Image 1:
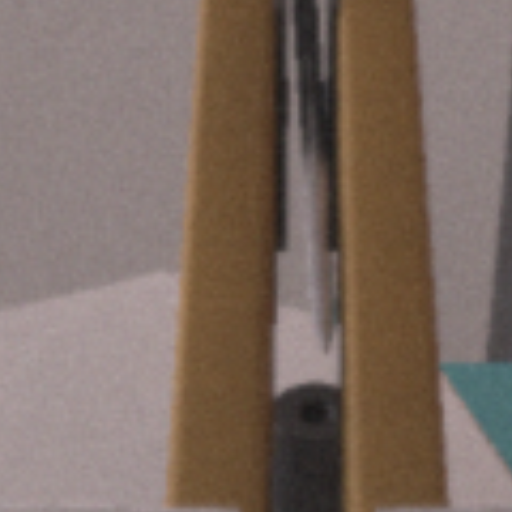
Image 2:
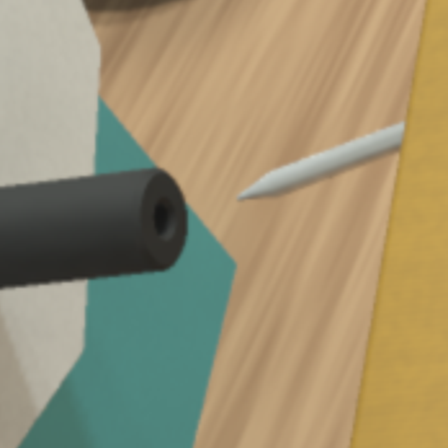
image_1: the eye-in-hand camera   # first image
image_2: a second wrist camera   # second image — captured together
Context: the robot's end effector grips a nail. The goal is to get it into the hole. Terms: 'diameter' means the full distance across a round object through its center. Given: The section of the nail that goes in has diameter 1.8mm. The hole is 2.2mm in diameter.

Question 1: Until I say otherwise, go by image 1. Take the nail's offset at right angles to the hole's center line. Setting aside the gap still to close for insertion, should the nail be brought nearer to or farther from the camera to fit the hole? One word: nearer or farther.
nearer

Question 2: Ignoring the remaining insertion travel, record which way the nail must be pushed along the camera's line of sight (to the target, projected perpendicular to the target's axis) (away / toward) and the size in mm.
Toward, 2 mm

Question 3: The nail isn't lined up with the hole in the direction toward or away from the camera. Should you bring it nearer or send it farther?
Nearer

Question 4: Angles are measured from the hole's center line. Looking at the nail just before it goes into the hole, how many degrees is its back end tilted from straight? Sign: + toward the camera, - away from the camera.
-14°

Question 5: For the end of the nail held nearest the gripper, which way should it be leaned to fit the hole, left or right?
right

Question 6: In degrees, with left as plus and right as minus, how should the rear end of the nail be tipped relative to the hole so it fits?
-3°

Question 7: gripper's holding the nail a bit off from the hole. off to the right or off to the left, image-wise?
to the right
